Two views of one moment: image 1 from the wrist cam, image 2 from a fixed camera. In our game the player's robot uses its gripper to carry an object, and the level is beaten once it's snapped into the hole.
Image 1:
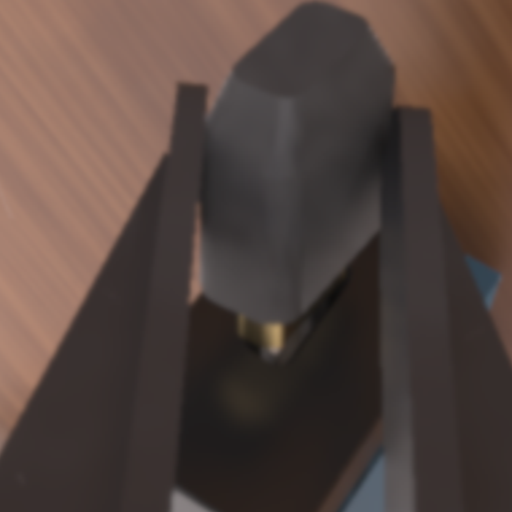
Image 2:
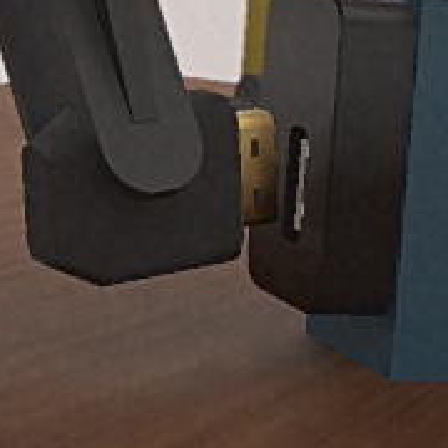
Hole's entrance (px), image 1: [299, 306]
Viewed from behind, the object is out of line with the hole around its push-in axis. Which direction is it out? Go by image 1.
Clockwise
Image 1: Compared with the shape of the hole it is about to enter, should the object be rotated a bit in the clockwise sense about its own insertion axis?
No
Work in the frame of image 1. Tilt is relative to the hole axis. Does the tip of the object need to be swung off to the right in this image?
No.
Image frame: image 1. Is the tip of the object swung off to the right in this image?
Yes.
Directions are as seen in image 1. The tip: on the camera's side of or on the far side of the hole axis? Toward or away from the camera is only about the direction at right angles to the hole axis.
Camera's side
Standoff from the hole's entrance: 3.8 mm
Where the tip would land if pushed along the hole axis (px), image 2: [295, 166]
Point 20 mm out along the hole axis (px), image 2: [137, 177]
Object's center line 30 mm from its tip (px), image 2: [42, 204]
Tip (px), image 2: [266, 165]
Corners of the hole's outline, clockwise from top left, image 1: [312, 244], [358, 269], [285, 371], [238, 343]
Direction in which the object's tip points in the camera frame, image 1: [0.02, 0.74, 0.67]
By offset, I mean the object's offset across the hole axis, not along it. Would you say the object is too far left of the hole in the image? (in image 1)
Yes
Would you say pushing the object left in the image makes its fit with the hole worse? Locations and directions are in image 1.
Yes
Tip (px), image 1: [292, 301]
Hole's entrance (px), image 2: [294, 184]
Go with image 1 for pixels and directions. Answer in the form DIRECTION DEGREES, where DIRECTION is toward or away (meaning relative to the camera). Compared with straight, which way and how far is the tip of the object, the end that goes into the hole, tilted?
toward 13
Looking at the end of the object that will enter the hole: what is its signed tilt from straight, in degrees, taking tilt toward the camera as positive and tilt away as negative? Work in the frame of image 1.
13°
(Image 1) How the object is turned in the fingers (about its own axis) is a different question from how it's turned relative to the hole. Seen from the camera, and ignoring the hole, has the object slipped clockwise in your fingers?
Yes
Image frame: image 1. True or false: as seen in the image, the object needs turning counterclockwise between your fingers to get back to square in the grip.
True
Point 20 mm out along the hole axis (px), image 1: [320, 190]
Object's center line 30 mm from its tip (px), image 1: [301, 53]
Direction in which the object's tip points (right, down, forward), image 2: [0.91, -0.11, 0.40]
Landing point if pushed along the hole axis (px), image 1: [288, 322]
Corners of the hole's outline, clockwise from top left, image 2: [290, 123], [309, 129], [299, 246], [280, 237]
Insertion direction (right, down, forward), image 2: [0.97, 0.07, 0.25]
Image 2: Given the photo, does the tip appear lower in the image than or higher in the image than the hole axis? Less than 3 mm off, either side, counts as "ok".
ok
